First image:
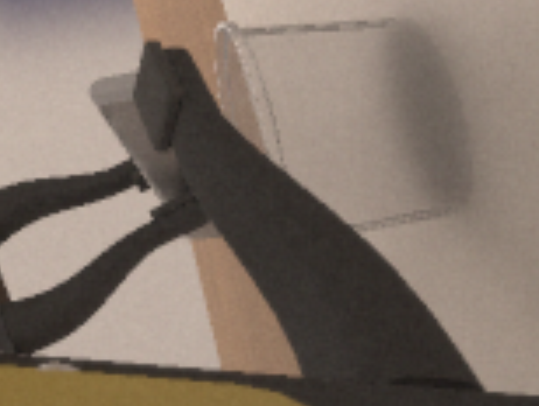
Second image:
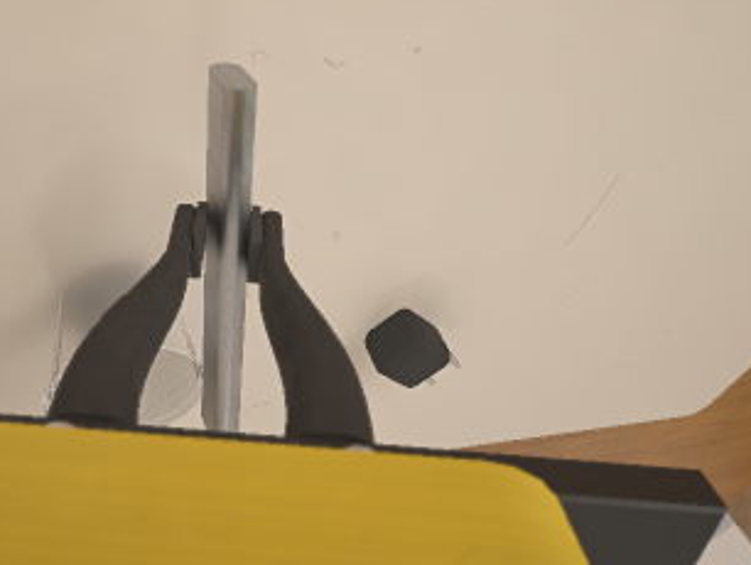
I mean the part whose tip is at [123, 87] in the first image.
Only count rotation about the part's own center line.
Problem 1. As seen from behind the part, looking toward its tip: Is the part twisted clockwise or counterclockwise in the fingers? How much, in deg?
18° counterclockwise
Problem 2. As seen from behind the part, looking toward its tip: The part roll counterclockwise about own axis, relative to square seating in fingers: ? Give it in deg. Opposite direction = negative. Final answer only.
18
